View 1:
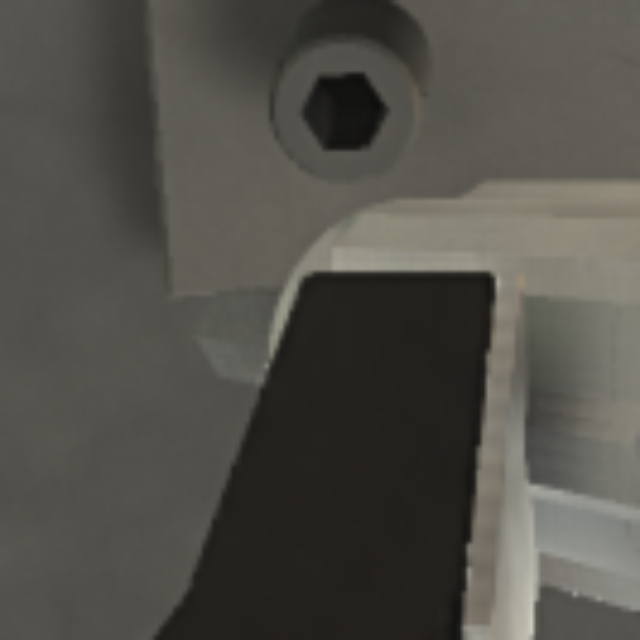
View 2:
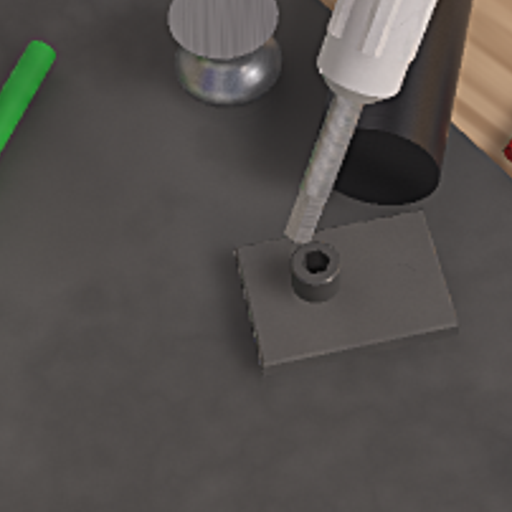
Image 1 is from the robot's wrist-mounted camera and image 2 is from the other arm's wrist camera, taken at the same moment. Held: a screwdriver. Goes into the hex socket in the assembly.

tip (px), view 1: [238, 331]
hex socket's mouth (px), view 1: [344, 111]
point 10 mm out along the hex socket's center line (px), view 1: [323, 181]
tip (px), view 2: [297, 237]
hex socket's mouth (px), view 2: [315, 261]
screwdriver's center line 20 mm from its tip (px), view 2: [333, 141]
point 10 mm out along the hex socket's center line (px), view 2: [314, 234]
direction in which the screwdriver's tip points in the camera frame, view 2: [-0.32, 0.82, 0.47]
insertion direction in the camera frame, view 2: [0.01, 0.52, 0.85]
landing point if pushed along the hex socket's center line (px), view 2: [300, 288]
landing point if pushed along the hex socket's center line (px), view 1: [284, 190]

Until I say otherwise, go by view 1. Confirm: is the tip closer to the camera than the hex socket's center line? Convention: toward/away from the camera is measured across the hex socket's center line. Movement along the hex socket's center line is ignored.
no

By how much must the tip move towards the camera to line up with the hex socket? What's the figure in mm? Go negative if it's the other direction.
6.3

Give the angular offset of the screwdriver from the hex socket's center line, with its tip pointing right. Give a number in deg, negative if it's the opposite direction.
-15.3

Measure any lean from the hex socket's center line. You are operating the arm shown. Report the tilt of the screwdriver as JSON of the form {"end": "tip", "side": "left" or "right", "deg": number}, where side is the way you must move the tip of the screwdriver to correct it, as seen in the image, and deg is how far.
{"end": "tip", "side": "right", "deg": 15.3}

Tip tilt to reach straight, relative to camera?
30.9° toward the camera.

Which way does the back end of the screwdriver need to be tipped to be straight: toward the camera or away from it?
The back end needs to be tipped away from the camera.

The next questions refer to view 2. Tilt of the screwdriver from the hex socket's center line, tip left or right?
left

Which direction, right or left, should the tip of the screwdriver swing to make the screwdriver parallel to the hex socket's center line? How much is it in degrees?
20.4 deg right

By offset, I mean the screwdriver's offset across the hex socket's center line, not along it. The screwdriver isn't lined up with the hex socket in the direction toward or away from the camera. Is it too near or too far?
Too near

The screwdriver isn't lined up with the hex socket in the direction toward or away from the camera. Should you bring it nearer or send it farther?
Farther

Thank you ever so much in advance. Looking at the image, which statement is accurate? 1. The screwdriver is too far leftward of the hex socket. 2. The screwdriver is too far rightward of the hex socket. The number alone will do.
1
